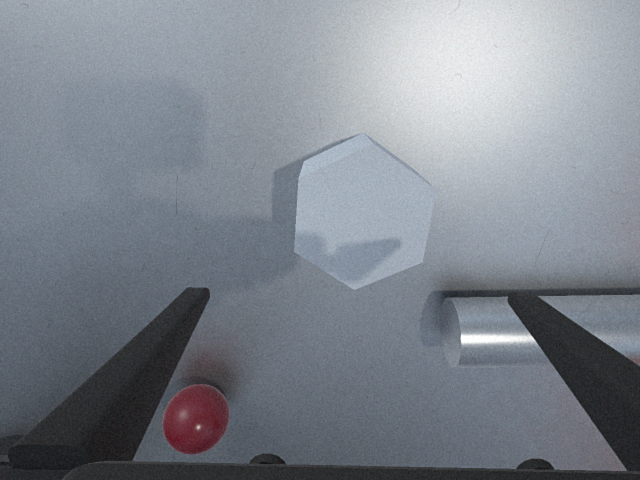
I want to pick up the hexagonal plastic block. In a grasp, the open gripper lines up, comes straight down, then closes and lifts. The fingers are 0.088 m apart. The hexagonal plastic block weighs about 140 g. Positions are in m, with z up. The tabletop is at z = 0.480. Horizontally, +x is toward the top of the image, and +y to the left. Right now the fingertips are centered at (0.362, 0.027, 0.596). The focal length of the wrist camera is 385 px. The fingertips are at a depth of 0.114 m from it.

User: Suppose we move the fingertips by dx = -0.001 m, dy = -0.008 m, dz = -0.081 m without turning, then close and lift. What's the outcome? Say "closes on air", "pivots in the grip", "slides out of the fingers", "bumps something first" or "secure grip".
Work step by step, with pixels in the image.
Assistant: Open fingertips: (272, 214) and (451, 216)
Their height above the table: 0.035 m
Way in: clear.
The fingers overlap it by 0.010 m from their tips.
Width at the pads: 0.062 m
Once gripped, the pads press on it about 5° from head-on.
Weight: about 140 g
Center of mass: (359, 208), 0.002 m horizontally from the middle of where it's gripped
The pads can hold that.
Answer: secure grip

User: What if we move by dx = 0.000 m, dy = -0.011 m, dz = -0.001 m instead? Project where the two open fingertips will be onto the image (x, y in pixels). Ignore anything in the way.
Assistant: (246, 291) and (543, 295)

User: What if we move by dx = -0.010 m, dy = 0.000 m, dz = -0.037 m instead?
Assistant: (238, 268) and (462, 271)

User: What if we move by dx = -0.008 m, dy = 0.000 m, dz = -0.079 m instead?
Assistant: (256, 229) and (434, 231)

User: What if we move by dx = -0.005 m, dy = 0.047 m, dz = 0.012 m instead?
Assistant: (30, 329) and (351, 334)
